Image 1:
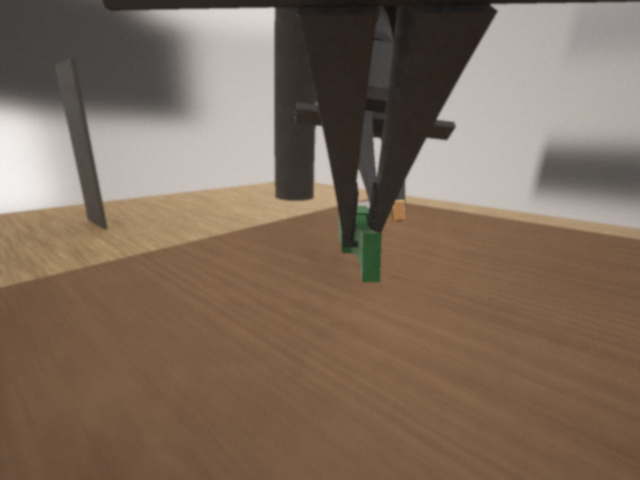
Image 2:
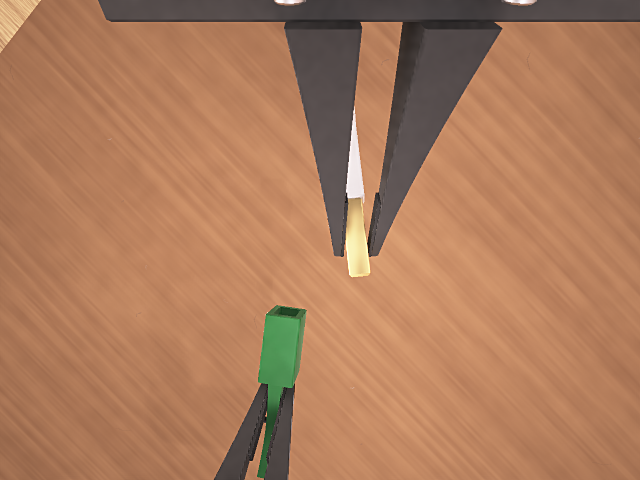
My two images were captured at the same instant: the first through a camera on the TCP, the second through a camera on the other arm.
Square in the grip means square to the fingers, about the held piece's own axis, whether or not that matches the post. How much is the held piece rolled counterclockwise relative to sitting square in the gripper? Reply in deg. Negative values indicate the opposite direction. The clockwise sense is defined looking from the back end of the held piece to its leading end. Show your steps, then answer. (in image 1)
Across its leading end, its midline runs from (338, 222) to (366, 222)
Square in the fingers, that would run from (338, 222) to (366, 222)
So it's rolled about 0°
=> 0

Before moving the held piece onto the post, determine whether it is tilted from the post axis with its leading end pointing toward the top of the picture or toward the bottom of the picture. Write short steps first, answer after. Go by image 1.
Leading end at (352, 222)
50 mm back along its center line: (368, 252)
If it were straight, that would be at (409, 226)
The difference has a component of 26.0 px toward the bottom of the picture
At about 3.55 px/mm, that's 26.0 / 3.55 = 7.3 mm
Its back end leans asin(7.3 / 50) = 8° that way, so its leading end points toward the top of the picture
=> Up

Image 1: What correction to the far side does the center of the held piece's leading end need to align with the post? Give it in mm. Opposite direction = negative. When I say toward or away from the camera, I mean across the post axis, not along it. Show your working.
Image 1: leading end at (352, 222), post at (398, 210)
Image 2: leading end at (287, 311), post at (360, 276)
Let g be the gap along the axis, d the offset away from image 1's camera, and s the offset downward in image 1
s ≈ 5.7 mm
In image 1 it looks -19.7 mm out along the axis: 0.45 g + 0.89 d - 0.04 s = -19.7
In image 2 it looks 9.9 mm out along the axis: 1.0 g + 0.02 s = 9.9
Solving: g = 9.8 mm, d = -26.8 mm
=> 26.8

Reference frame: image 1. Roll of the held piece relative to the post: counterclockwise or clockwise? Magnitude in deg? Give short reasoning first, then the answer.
Across its leading end, its midline runs from (338, 222) to (366, 222)
Matched to the post, that would run from (338, 223) to (366, 222)
So it's rolled about 2° clockwise
=> Clockwise, 2°

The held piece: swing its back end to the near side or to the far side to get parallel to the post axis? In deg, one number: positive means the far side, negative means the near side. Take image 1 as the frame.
13

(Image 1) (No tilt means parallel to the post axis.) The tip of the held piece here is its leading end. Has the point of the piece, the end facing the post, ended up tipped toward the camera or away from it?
Away from it
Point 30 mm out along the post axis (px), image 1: (434, 209)
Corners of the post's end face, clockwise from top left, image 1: (392, 201), (404, 201), (404, 219), (393, 219)
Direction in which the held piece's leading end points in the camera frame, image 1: [0.01, -0.22, 0.98]
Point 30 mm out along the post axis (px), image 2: (370, 368)
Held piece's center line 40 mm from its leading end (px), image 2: (274, 421)
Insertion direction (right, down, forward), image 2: [-0.10, -0.98, 0.15]
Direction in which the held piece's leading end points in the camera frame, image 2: [0.12, -0.99, -0.01]
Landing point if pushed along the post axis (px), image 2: (285, 283)
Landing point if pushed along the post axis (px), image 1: (345, 222)
